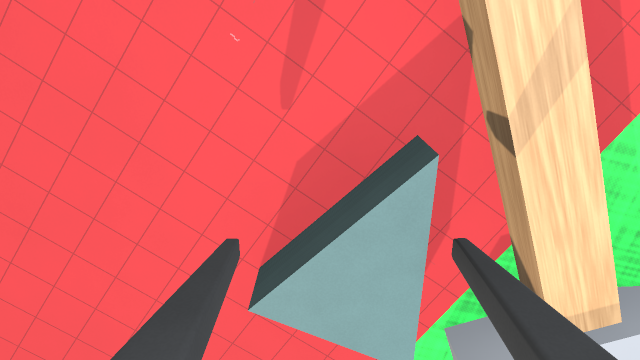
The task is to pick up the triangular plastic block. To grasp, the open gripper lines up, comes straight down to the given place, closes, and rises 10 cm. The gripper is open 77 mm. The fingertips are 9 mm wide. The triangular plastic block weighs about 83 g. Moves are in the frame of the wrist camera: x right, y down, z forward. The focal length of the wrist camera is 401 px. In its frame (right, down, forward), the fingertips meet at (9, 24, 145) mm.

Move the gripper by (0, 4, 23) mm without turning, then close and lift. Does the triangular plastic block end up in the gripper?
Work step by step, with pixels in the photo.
Open fingertips: (251, 246) and (435, 246)
Their height above the table: 9 mm
Way in: clear.
The fingers overlap it by 22 mm from their tips.
Width at the pads: 52 mm
Once gripped, the pads press on it about 25° from head-on.
Weight: about 83 g
Center of mass: (360, 264), 7 mm horizontally from the middle of where it's gripped
The pads can hold that.
Answer: Yes

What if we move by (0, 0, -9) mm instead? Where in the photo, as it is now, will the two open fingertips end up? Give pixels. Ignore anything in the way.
(234, 251) and (460, 251)

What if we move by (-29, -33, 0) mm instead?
(159, 156) and (372, 156)

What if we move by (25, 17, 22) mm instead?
(310, 278) and (494, 278)

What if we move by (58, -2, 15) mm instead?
(393, 236) and (586, 236)
